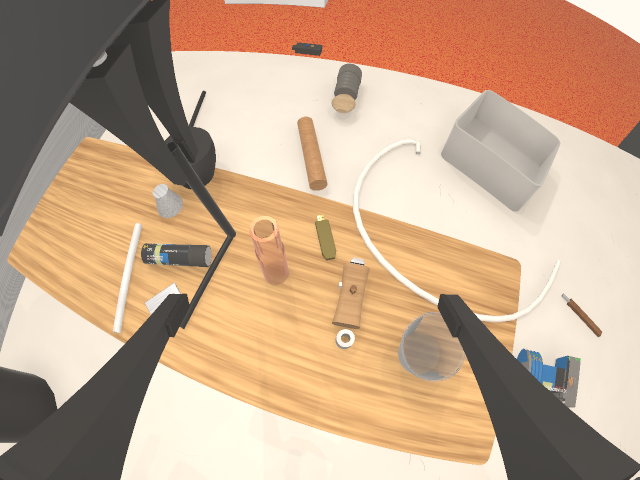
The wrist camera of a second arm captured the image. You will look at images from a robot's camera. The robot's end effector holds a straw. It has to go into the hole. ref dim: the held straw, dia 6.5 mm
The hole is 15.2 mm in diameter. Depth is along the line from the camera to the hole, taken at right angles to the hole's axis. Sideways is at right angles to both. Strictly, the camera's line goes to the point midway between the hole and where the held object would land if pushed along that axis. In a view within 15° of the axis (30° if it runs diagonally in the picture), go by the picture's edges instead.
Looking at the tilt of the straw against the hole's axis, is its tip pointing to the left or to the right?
right

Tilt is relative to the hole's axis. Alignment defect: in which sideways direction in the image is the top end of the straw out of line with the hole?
Left

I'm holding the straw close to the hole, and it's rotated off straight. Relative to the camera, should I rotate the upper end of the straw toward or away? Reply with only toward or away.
away

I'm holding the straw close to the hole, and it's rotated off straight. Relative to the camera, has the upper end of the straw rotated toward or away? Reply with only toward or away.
toward

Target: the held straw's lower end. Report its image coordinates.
(231, 234)

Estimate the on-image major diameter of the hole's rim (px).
21

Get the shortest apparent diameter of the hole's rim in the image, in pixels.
19

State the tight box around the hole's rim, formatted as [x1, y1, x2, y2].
[253, 219, 274, 238]

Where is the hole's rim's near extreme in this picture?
(267, 237)

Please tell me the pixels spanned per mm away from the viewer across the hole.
1.2

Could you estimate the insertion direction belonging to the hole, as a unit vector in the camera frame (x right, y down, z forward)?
[-0.02, 0.44, 0.90]

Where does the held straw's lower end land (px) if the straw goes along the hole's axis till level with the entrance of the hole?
(231, 234)

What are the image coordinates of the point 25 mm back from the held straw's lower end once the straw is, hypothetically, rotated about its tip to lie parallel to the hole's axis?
(223, 216)
